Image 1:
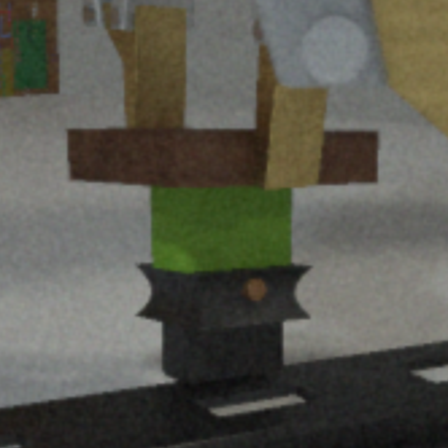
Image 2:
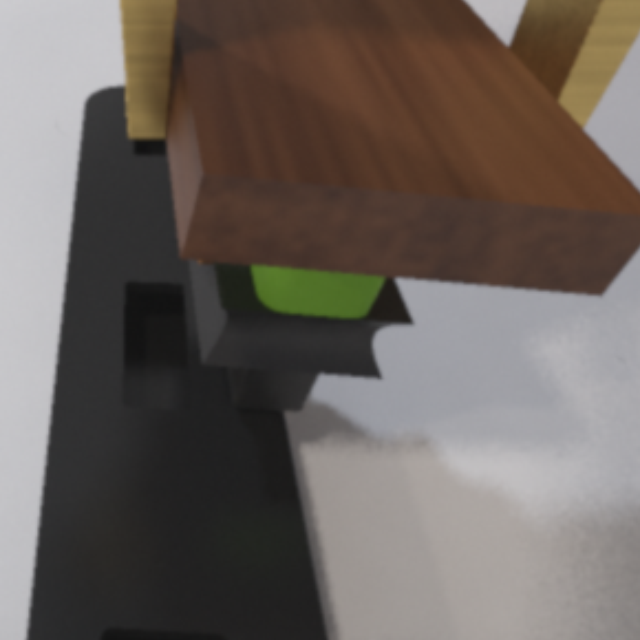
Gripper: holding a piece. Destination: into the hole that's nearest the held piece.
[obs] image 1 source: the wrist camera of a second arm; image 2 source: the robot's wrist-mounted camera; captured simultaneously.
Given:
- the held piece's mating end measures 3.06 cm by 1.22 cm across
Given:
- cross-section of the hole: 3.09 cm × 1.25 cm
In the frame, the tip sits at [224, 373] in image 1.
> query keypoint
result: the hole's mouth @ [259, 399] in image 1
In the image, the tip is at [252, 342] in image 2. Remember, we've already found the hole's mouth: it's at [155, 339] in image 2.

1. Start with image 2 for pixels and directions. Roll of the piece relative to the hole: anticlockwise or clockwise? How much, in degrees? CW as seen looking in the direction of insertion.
anticlockwise, 2°
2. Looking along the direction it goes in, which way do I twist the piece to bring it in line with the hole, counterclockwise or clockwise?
Twist it 2° clockwise.
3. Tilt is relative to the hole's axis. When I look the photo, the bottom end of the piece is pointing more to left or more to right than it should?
left
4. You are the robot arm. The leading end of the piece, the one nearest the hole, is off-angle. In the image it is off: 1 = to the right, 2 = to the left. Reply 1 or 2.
2
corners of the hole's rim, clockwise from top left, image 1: [192, 401], [295, 384], [324, 398], [219, 416]
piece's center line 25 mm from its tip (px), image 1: [223, 277]
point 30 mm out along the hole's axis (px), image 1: [264, 280]
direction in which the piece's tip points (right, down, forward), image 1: [-0.01, 0.96, 0.28]
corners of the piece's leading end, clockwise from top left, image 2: [213, 283], [268, 288], [298, 412], [233, 407]
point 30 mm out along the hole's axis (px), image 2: [165, 221]
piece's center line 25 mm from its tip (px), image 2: [289, 248]
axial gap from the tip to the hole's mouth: 1.5 mm
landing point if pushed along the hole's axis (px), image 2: [251, 348]
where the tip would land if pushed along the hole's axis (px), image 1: [223, 379]
